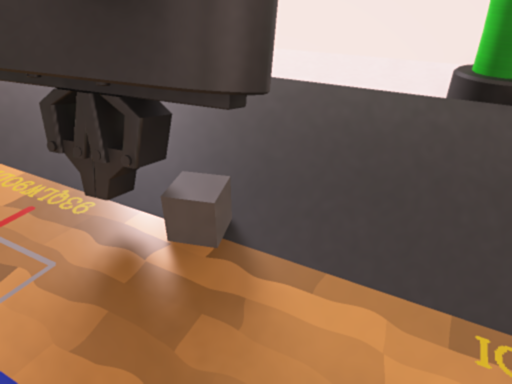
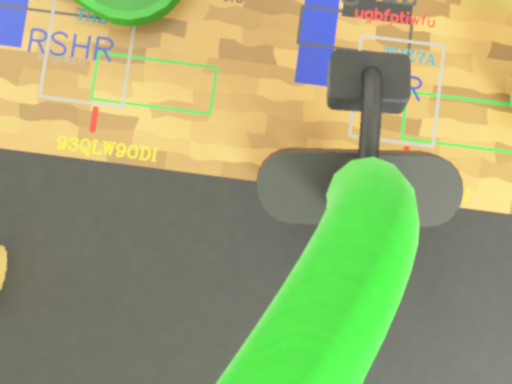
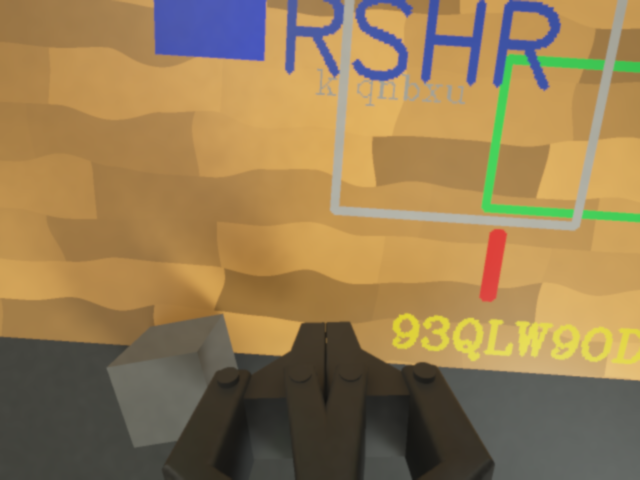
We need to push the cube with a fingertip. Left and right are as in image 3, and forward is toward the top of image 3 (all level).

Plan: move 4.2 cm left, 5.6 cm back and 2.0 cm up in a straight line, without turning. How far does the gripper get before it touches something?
All the way
